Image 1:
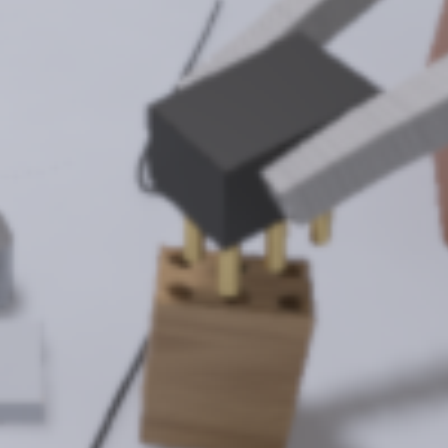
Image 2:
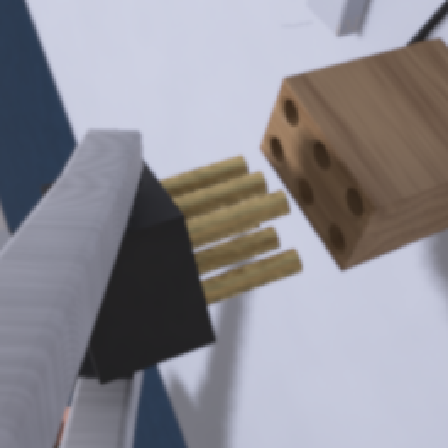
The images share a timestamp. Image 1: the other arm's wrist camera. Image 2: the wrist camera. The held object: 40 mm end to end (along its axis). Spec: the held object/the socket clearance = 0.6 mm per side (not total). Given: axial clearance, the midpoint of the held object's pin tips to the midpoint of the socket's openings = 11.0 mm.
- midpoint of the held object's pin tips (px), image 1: (256, 246)
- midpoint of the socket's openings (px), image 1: (235, 279)
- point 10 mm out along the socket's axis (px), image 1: (241, 242)
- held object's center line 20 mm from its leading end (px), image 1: (260, 177)
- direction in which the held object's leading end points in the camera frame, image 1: [0.13, 0.66, 0.74]
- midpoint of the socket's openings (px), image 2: (311, 175)
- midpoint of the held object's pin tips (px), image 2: (269, 209)
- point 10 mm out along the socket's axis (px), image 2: (269, 189)
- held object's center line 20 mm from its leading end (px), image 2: (173, 242)
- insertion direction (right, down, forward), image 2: [0.84, -0.25, 0.48]
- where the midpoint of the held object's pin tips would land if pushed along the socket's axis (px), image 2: (315, 194)
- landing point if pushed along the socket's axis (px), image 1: (248, 287)
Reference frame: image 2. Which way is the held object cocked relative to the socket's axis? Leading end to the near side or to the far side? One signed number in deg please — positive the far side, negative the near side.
-13.6
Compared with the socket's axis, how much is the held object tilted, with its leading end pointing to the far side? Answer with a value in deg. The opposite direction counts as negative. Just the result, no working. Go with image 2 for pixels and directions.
-13.6
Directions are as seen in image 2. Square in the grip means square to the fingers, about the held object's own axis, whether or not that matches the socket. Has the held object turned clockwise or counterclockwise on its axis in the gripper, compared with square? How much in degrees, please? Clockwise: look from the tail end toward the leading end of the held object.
12.2 degrees counterclockwise
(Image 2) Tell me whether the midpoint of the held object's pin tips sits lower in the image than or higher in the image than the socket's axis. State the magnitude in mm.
3.8 mm lower
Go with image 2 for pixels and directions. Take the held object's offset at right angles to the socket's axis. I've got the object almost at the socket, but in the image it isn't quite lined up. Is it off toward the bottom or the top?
bottom
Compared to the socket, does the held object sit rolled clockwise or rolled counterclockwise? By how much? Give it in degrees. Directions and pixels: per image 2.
37.2 degrees counterclockwise
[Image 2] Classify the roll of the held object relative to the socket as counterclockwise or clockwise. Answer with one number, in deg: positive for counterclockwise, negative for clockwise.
37.2
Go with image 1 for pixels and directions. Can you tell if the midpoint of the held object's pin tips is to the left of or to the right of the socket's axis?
right
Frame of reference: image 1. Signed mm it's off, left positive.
-3.3 mm
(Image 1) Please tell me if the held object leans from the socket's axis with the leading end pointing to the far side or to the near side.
far side
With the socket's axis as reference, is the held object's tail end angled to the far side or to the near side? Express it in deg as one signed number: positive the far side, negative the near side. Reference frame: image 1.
-12.5
